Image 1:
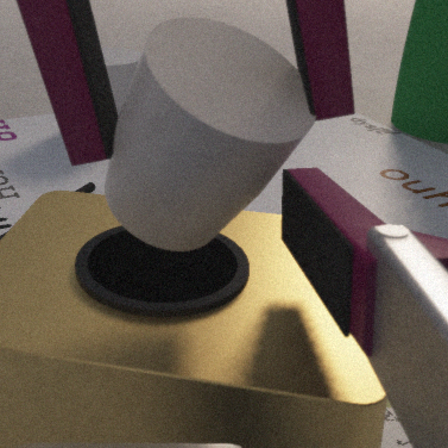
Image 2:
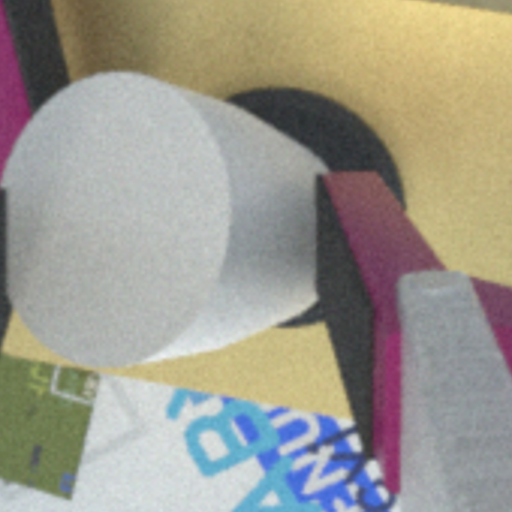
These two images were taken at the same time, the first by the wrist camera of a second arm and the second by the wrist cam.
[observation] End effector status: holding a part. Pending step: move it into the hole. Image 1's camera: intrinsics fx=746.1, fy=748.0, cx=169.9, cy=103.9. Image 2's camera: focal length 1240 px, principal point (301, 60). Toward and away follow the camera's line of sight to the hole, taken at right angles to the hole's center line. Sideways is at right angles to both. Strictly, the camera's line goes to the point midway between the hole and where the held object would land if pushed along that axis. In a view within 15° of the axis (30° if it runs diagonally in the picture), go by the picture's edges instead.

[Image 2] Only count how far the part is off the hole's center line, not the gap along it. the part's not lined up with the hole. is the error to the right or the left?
to the left
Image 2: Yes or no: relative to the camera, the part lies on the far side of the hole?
No
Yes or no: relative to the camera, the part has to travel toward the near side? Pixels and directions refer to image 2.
No
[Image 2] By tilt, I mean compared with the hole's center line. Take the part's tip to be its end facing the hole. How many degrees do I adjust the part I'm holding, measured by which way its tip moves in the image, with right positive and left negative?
-28°
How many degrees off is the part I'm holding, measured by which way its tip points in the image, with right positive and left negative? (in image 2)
28°
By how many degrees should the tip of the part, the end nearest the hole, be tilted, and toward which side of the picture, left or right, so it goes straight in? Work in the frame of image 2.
28° to the left
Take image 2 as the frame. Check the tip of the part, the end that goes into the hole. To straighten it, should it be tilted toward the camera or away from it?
Toward the camera
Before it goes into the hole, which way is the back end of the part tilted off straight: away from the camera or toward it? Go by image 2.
The back end is tilted 7° toward the camera.
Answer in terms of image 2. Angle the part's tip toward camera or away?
toward
